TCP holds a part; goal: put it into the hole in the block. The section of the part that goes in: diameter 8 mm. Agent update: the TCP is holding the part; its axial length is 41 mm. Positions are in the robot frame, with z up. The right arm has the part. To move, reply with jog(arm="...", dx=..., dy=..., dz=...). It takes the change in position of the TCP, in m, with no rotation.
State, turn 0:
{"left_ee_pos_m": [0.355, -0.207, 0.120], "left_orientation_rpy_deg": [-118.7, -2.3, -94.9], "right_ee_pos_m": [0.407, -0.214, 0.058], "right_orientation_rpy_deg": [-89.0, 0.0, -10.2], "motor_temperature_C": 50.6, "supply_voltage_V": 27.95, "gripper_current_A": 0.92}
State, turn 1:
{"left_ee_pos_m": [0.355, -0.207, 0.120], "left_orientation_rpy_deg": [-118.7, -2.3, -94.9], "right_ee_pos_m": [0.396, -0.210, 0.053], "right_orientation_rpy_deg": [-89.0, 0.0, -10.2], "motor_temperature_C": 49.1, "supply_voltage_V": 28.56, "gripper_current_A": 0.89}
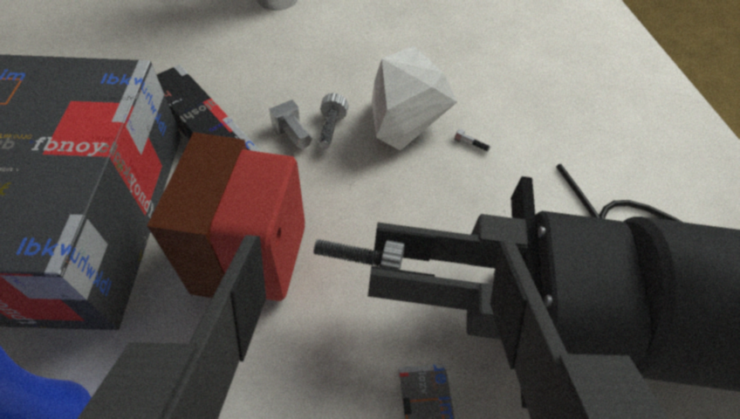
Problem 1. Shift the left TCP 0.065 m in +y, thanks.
jog(arm="left", dx=0.000, dy=0.065, dz=0.000)
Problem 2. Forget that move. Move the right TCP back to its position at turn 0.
jog(arm="right", dx=0.011, dy=-0.004, dz=0.005)
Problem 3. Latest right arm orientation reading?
[-89.0, 0.0, -10.2]
